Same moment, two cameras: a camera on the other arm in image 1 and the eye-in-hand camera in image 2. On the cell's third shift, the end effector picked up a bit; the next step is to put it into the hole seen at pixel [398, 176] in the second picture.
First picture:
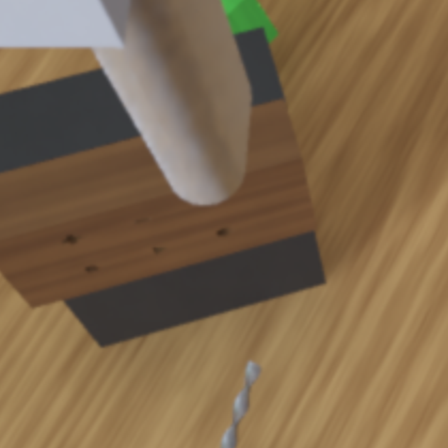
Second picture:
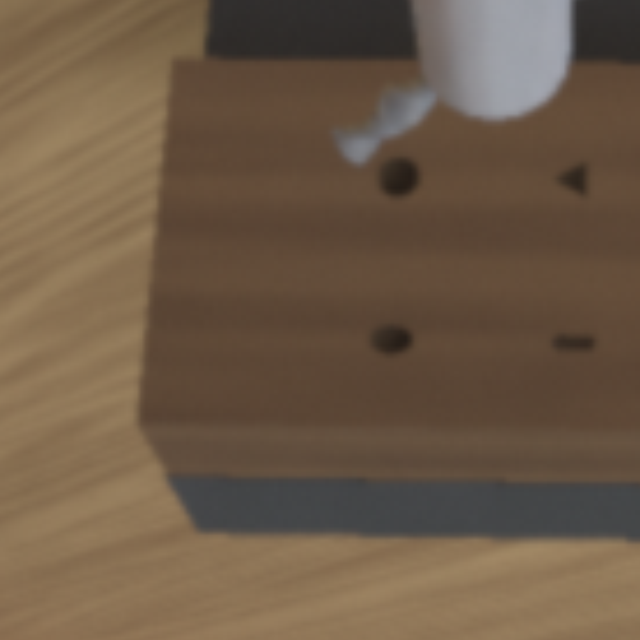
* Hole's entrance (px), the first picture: [224, 231]
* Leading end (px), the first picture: [255, 364]
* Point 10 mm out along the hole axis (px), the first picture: [233, 266]
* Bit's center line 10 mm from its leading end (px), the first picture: [241, 407]
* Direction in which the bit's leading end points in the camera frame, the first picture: [0.25, -0.87, 0.43]
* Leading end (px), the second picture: [347, 145]
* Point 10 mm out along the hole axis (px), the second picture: [391, 132]
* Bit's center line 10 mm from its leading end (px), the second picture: [411, 96]
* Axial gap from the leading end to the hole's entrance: 42.9 mm
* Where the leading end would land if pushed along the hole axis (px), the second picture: [388, 340]
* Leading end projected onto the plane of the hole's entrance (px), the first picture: [213, 200]

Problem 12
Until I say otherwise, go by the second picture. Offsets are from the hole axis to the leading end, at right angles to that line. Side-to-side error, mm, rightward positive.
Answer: -3.7 mm

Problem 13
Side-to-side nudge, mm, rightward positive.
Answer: 3.7 mm

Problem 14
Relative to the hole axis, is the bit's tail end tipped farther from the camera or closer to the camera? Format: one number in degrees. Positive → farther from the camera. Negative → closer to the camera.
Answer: -8

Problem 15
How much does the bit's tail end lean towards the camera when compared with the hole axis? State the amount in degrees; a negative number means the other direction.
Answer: 8

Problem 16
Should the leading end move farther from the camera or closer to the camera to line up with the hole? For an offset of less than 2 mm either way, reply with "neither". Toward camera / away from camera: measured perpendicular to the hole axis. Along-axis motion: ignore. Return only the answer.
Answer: Farther

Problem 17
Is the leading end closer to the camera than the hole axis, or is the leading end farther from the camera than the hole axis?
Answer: Closer

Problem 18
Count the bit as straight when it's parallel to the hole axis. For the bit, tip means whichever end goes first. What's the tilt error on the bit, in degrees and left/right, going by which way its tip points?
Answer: 31° left

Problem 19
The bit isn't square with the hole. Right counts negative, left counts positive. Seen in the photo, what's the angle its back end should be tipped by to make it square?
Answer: 31°
